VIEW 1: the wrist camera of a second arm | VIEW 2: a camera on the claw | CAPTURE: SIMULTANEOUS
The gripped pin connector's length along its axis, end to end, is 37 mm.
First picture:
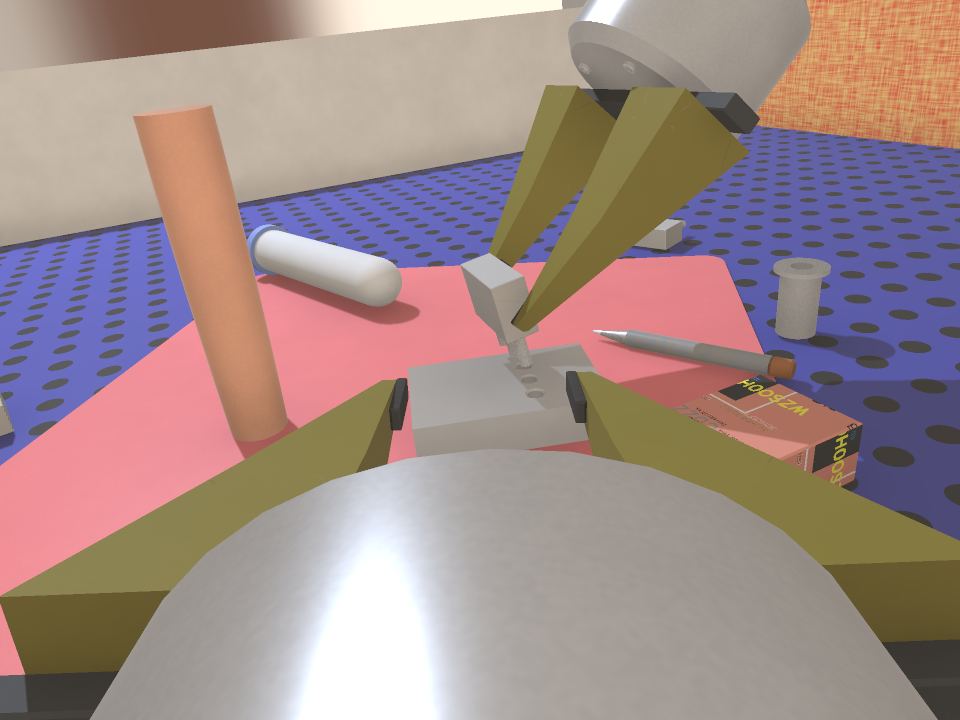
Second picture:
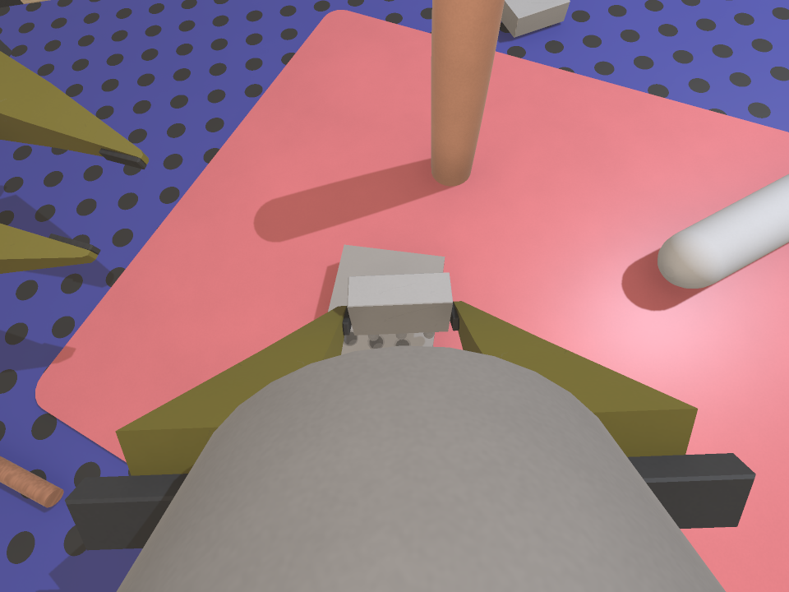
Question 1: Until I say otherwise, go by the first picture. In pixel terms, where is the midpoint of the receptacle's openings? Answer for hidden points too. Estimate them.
(529, 378)
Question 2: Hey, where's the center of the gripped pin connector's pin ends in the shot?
(515, 353)
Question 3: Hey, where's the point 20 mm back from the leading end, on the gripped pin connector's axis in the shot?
(501, 308)
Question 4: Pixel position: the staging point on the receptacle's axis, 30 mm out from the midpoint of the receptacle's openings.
(523, 306)
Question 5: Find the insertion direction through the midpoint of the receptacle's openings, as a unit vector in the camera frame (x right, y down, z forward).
[0.10, 0.90, 0.43]
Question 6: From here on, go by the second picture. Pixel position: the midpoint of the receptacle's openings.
(376, 341)
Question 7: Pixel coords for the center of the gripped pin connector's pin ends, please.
(401, 334)
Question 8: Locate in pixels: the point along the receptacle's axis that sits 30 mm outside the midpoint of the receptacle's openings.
(367, 320)
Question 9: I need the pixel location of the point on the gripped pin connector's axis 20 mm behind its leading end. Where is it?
(400, 311)
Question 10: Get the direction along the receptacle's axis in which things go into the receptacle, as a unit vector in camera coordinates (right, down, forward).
[0.06, 0.37, 0.93]
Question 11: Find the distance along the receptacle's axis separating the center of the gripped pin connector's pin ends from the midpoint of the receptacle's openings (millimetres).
6
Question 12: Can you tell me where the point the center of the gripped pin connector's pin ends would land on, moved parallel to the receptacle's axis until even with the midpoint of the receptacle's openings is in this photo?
(401, 338)
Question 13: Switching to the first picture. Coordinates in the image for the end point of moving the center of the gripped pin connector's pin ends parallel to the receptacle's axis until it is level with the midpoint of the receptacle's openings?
(516, 367)
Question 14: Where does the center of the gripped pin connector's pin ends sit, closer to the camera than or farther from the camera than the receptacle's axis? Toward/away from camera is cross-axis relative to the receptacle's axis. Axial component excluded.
Farther
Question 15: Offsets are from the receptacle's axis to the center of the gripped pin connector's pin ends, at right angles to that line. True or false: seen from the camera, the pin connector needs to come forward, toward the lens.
True
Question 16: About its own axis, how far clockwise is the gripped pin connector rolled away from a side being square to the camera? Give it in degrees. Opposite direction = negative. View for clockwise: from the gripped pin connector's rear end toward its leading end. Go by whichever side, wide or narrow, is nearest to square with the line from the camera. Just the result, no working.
-14.1
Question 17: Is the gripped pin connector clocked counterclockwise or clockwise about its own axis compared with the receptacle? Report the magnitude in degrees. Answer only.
11.7° counterclockwise
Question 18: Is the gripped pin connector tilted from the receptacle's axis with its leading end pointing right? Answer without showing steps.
Yes
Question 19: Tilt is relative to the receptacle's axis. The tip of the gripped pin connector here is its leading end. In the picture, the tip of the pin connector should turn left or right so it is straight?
left
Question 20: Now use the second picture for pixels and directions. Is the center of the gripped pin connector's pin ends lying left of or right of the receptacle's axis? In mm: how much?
12 mm right
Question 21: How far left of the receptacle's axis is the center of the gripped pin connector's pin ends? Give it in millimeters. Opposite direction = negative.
-12
